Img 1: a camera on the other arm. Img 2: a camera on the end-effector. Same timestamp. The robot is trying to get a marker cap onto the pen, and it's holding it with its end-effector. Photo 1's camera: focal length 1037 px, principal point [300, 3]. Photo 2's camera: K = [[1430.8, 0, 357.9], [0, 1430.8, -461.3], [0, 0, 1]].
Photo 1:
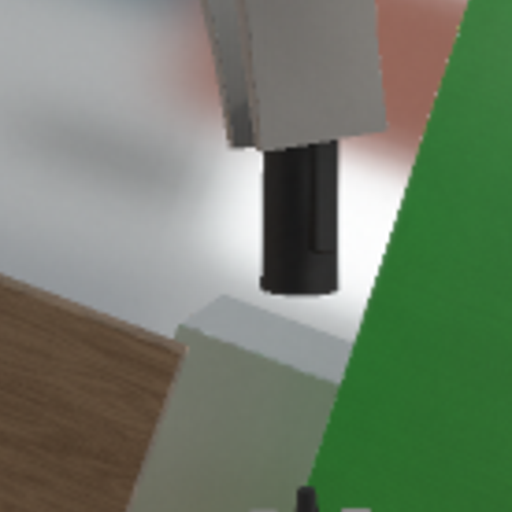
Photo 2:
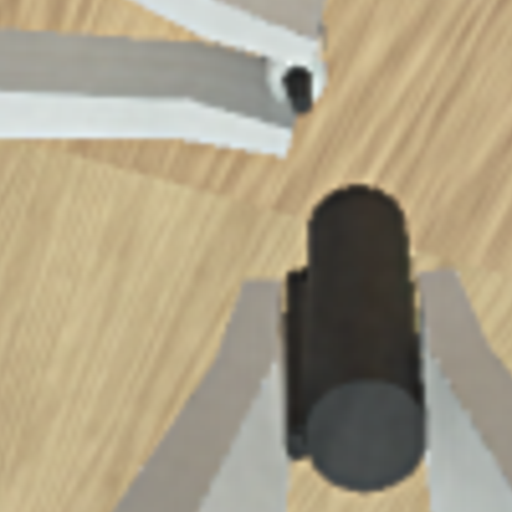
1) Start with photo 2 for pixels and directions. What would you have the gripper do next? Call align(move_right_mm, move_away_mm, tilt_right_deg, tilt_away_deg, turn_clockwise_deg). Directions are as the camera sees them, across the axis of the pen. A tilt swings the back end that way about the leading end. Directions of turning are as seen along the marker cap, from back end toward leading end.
align(-4.5, -2.3, 5, -1, 0)

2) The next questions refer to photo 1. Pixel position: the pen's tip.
[306, 488]

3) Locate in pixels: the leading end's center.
[299, 290]

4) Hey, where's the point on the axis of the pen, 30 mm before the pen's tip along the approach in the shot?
[297, 287]

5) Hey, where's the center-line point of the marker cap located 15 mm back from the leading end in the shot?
[300, 198]

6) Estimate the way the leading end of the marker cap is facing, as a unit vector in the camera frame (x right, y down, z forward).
[-0.01, 0.99, -0.13]

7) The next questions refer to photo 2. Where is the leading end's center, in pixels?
[357, 230]

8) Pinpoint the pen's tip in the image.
[302, 106]

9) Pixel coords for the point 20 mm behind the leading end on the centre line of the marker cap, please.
[362, 339]

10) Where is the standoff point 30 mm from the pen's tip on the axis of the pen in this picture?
[320, 224]

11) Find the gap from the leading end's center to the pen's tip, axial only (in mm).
29.2 mm

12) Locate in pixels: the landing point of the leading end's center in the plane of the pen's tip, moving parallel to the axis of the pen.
[334, 115]

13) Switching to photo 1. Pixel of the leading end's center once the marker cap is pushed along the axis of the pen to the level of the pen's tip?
[307, 480]

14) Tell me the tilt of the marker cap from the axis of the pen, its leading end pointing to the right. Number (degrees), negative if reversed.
-3

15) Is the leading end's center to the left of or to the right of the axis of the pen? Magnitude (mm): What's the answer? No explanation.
right, 0.3 mm
